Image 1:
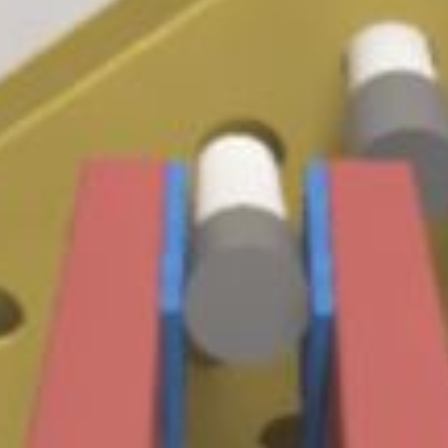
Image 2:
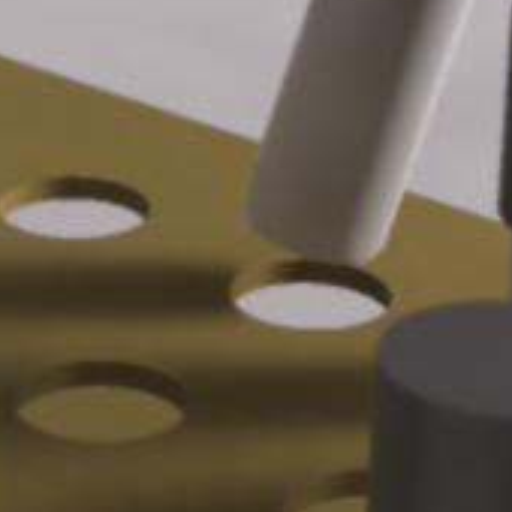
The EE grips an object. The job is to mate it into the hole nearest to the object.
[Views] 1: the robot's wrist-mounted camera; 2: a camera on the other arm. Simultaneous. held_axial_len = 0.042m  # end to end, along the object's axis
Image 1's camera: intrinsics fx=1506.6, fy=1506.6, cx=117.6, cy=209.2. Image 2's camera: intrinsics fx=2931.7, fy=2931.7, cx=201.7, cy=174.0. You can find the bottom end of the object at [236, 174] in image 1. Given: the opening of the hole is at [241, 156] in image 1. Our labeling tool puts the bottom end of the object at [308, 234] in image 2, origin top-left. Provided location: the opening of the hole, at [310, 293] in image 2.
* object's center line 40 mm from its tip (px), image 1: [246, 296]
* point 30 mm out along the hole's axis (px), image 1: [241, 310]
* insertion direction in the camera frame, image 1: [0.07, -0.55, 0.84]
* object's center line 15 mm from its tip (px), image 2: [384, 17]
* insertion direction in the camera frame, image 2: [-0.03, 0.92, 0.39]
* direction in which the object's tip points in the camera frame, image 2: [-0.30, 0.90, 0.33]
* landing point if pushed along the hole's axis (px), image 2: [305, 289]
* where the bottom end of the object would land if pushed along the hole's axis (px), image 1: [236, 156]

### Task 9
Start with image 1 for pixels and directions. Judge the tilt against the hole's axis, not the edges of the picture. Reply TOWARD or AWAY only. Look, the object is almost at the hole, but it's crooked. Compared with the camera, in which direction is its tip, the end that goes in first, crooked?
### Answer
AWAY

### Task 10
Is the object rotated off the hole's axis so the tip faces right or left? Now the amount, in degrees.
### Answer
left, 1°
